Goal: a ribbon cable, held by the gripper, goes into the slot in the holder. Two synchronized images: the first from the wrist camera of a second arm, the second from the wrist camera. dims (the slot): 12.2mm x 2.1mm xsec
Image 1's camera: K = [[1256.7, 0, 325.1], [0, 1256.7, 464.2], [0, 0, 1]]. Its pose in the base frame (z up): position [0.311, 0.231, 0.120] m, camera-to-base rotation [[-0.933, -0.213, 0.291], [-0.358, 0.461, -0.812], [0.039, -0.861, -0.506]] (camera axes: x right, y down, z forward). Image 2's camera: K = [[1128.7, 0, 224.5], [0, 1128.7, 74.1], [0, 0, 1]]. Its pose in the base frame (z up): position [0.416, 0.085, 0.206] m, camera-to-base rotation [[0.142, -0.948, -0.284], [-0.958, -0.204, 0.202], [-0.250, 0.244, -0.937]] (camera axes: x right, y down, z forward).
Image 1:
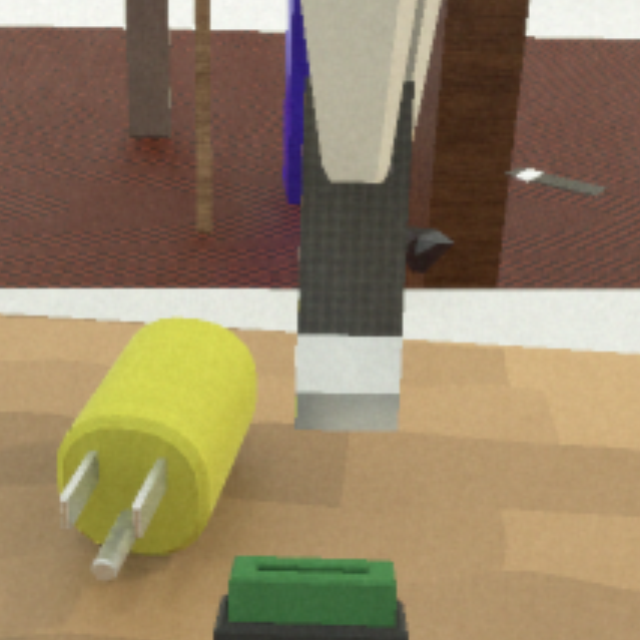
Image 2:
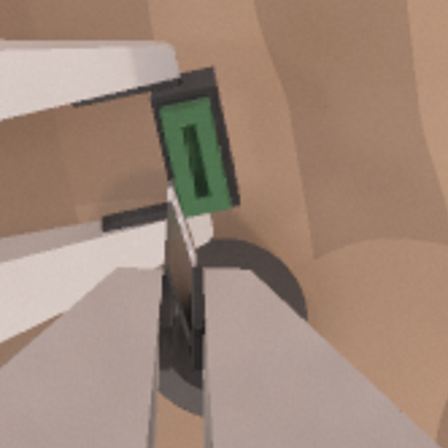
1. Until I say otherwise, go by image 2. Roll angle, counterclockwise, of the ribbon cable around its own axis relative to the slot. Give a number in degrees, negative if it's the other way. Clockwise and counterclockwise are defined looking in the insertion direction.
5

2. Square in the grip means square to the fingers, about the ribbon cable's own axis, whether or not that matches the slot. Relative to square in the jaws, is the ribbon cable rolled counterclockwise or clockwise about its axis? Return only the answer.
counterclockwise

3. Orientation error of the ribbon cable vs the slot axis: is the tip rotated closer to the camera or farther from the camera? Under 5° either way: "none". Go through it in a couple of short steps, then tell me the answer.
If it were straight, the ribbon cable would be seen about 18° from end-on
It's seen about 18° from end-on
Its back end leans 18 - 18 = 0°
Final answer: none

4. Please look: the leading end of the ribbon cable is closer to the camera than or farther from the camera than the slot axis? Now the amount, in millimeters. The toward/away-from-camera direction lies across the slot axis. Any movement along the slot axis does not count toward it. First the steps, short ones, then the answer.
Image 2: tip at [181, 213], slot at [196, 161]
Image 1: tip at [346, 429], slot at [313, 568]
Let g be the gap along the axis, d the offset away from image 2's camera, and s the offset to the right in image 2
s ≈ -2.2 mm
In image 2 it looks 7.6 mm out along the axis: 0.26 g + 0.96 d + 0.02 s = 7.6
In image 1 it looks 14.6 mm out along the axis: 0.95 g - 0.07 d + 0.31 s = 14.6
Solving: g = 16.3 mm, d = 3.5 mm
Final answer: farther, 3.5 mm

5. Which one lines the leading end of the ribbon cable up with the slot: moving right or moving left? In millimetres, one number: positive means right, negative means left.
2.2
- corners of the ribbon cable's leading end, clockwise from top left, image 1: [294, 428], [396, 429], [397, 431], [294, 430]
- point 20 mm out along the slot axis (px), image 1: [319, 390]
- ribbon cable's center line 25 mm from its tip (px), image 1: [355, 187]
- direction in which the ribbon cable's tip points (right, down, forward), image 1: [-0.03, 0.97, 0.24]
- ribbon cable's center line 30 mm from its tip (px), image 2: [179, 290]
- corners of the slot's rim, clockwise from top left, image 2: [181, 127], [194, 124], [210, 196], [197, 198]
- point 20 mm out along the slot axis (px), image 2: [196, 198]
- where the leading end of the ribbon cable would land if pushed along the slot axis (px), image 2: [182, 182]
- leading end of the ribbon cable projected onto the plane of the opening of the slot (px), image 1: [340, 577]
